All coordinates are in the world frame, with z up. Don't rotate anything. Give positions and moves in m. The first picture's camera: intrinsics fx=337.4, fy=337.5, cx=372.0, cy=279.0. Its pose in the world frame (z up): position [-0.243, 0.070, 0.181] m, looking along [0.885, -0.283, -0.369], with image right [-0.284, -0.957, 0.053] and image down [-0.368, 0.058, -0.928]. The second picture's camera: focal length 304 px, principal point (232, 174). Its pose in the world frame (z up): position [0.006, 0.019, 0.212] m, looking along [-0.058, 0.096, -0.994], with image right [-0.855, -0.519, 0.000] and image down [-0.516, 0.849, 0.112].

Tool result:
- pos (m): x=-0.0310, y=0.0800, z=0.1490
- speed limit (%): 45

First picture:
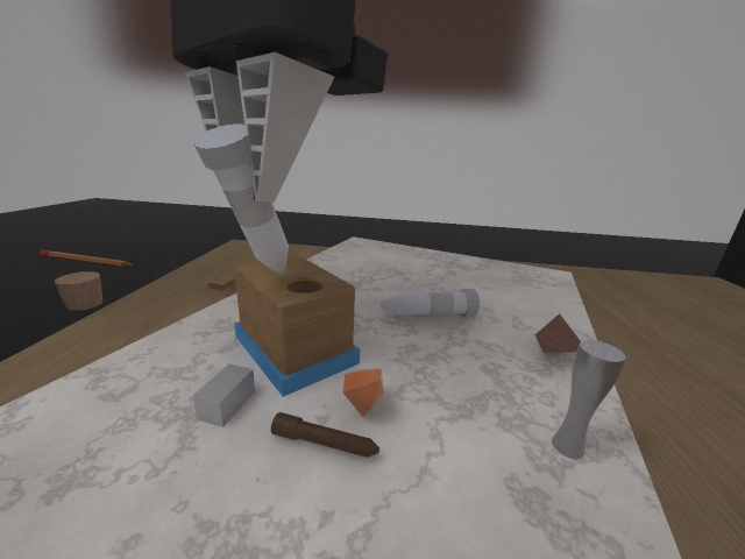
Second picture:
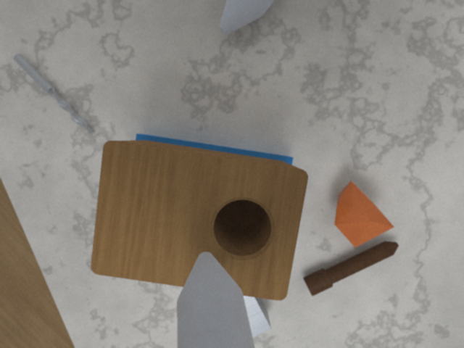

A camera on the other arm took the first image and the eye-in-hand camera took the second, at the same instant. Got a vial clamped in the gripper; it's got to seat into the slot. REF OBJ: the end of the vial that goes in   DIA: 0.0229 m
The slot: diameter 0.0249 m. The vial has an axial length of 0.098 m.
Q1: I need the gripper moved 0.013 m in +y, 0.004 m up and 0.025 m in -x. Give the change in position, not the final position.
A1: x=-0.0250, y=0.0130, z=0.0040

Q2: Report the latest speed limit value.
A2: 45%
